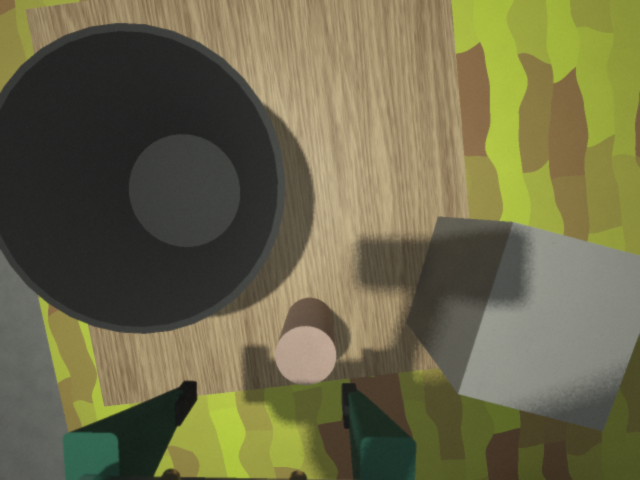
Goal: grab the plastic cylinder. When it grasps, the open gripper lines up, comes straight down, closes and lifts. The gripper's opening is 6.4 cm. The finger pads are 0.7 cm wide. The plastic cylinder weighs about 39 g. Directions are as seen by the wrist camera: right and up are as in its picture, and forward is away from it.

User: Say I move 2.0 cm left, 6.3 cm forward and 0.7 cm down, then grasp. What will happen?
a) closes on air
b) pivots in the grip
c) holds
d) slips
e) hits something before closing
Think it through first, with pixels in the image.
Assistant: Open fingertips: (202, 356) and (302, 357)
Their height above the table: 1.8 cm
Way in: a finger hits the plastic cylinder at (299, 381).
Answer: e
